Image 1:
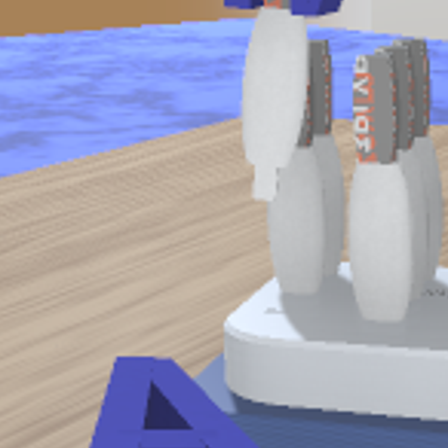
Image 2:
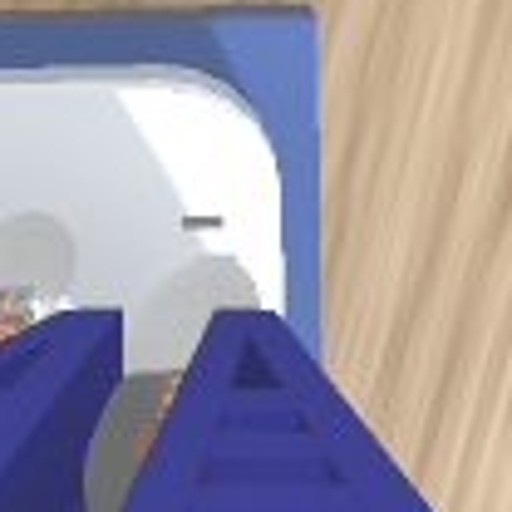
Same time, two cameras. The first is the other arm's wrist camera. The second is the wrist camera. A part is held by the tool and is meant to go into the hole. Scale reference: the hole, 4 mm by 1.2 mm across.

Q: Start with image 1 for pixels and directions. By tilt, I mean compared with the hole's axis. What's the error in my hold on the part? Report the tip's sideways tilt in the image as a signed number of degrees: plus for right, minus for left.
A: -7°
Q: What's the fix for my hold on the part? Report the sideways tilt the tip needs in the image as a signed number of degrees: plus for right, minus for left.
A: 7°
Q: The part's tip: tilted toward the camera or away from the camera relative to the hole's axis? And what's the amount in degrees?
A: 1 degree away
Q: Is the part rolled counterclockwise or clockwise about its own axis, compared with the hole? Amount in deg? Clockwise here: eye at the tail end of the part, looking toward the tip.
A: Hard to tell from this view: probably between 14 degrees clockwise and 19 degrees counterclockwise. A closer look or another angle would help.
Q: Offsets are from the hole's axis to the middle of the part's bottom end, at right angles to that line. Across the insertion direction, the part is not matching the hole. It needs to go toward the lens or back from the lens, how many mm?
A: Back from the lens, 1.5 mm.
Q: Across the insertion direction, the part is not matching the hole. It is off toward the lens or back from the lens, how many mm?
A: Toward the lens, 1.5 mm.
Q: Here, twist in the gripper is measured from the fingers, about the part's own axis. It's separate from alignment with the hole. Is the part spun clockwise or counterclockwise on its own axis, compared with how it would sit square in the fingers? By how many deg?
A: Hard to tell from this view: somewhere between 22 degrees clockwise and 11 degrees counterclockwise. A closer look or another angle would help.
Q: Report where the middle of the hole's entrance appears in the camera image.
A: (278, 311)
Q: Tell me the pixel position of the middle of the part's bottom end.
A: (264, 199)
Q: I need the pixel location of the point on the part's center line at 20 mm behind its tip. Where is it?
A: (276, 71)
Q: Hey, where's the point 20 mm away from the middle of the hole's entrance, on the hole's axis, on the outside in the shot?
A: (273, 185)
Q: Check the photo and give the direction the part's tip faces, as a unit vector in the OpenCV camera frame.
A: [-0.08, 0.99, 0.15]
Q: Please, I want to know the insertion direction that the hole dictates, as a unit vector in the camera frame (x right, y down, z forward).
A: [0.05, 0.99, 0.12]
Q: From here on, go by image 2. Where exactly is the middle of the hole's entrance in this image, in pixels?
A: (203, 222)
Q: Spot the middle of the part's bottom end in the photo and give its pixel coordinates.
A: (217, 257)
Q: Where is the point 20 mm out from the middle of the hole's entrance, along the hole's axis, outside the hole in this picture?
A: (207, 286)
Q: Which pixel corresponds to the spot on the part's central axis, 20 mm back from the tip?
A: (188, 344)
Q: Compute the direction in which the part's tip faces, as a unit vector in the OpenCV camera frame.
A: [0.03, -0.14, 0.99]
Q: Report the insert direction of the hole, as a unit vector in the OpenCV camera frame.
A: [-0.10, -0.12, 0.99]
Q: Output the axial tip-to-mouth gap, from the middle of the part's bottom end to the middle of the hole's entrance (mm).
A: 18.1
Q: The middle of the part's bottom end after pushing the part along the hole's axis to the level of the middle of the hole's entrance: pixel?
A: (213, 203)
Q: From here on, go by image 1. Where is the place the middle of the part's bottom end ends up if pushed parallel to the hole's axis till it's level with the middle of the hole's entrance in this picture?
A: (268, 314)
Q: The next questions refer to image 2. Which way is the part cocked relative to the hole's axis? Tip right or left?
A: right
